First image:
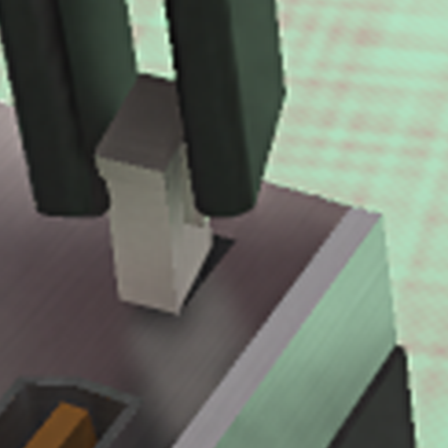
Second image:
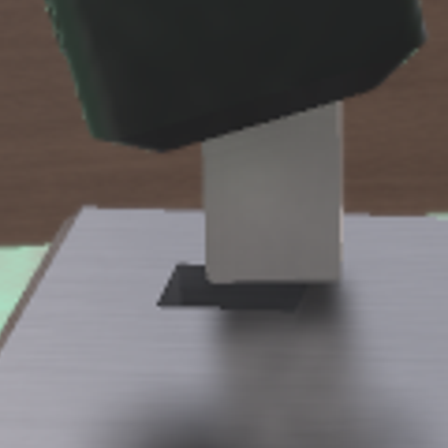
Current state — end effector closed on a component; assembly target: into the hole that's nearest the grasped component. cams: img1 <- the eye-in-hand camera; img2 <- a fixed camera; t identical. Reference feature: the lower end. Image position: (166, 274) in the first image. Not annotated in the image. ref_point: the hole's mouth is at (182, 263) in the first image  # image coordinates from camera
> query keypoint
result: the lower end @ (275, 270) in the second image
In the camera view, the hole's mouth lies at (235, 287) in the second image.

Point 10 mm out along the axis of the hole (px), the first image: (161, 167)
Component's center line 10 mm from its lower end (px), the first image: (158, 184)
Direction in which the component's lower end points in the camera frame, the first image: [-0.12, 0.66, 0.74]
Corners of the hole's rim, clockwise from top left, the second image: (177, 263), (314, 267), (295, 311), (155, 306)
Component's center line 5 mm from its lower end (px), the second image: (273, 179)
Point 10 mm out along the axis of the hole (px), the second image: (218, 113)
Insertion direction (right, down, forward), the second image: [0.04, 0.86, 0.51]
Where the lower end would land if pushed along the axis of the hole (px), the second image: (277, 287)
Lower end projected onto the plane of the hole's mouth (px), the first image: (168, 283)
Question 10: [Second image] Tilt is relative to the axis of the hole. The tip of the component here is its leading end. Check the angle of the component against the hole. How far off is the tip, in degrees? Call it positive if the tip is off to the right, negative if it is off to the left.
-4°
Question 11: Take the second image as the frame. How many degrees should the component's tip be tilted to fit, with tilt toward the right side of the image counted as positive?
4°
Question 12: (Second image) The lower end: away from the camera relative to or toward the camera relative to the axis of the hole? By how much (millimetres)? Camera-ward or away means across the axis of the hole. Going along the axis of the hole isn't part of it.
0 mm
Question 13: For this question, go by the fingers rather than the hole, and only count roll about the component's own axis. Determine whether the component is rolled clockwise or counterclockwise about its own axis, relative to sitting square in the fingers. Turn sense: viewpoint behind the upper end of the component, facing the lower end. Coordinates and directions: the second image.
Clockwise
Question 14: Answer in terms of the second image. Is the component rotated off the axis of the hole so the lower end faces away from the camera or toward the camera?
Toward
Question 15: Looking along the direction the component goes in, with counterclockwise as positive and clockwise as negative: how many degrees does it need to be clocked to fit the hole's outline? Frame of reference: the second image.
-10°
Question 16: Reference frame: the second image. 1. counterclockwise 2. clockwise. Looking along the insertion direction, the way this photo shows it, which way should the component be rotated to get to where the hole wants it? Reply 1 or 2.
2
